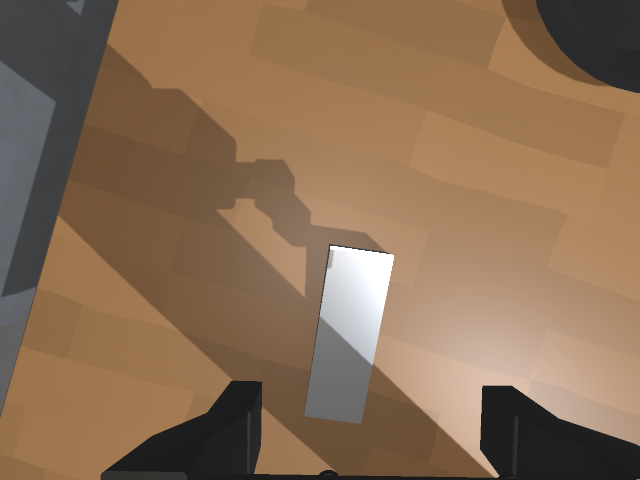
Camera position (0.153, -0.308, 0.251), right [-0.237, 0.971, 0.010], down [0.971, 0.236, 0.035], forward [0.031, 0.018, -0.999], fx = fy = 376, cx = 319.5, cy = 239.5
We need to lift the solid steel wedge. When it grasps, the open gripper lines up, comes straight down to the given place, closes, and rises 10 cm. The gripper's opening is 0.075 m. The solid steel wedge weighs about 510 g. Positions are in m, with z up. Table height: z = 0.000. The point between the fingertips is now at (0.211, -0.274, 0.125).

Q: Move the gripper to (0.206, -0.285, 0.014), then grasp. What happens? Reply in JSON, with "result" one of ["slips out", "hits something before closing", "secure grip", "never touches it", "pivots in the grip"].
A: {"result": "secure grip"}

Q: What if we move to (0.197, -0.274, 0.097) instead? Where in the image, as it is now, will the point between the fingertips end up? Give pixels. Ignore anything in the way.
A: (369, 349)
